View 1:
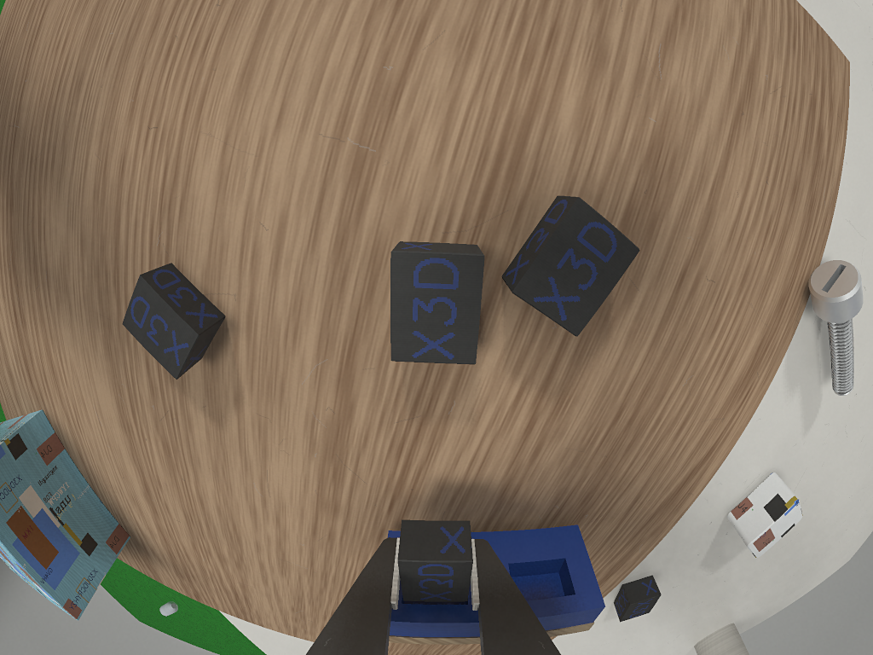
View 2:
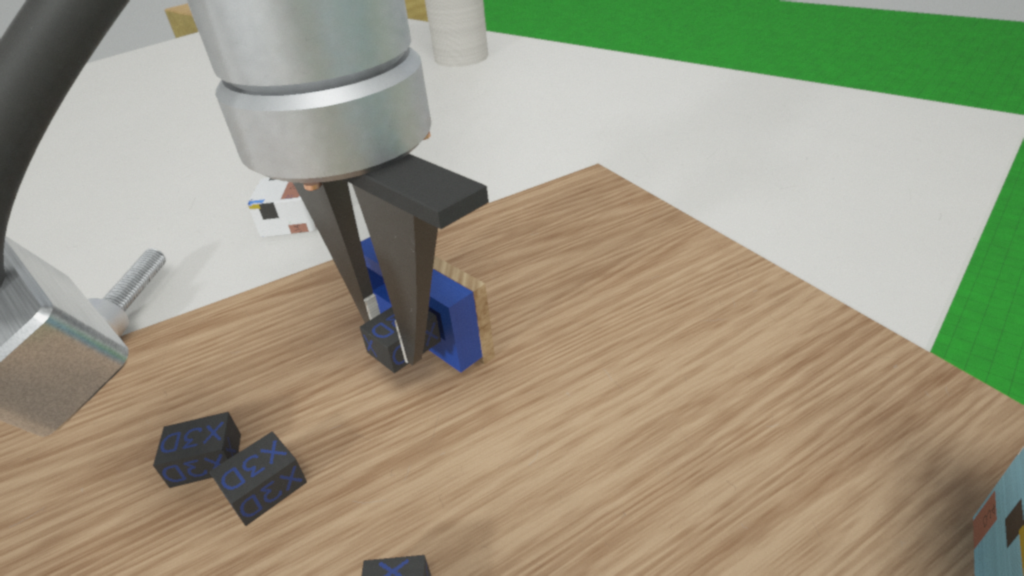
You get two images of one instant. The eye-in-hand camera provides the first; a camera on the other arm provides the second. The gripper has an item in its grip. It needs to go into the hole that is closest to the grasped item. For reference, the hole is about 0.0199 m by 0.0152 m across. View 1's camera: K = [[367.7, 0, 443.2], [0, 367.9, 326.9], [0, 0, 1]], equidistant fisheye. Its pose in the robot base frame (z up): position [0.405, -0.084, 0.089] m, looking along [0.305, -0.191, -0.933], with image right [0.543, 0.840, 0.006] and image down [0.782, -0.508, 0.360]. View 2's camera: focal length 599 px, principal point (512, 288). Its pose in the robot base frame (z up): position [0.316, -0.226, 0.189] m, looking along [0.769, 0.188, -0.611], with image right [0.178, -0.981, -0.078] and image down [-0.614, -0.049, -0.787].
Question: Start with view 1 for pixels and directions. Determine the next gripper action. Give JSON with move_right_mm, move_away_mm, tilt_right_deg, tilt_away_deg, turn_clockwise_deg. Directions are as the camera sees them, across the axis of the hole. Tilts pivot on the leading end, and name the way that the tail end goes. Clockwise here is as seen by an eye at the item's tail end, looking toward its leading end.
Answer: {"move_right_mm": -0.2, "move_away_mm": 0.3, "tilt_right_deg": 0, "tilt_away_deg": 0, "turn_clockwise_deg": 0}
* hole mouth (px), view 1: (435, 584)
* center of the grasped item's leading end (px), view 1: (435, 582)
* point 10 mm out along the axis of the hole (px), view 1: (435, 569)
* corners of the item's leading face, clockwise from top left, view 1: (406, 564), (465, 564), (467, 601), (403, 601)
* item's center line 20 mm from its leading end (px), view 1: (435, 549)
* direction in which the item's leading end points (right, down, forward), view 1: [-0.02, 0.93, 0.37]
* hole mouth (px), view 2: (427, 317)
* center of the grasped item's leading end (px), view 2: (424, 318)
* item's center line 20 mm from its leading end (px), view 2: (385, 344)
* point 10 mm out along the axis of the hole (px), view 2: (409, 330)
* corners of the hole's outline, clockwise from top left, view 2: (410, 294), (440, 313), (445, 341), (416, 321)
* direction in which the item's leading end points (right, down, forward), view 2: [0.69, -0.48, 0.54]
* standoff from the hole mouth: 1.6 mm
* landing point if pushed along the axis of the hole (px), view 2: (427, 316)
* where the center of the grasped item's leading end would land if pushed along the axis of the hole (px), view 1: (435, 585)
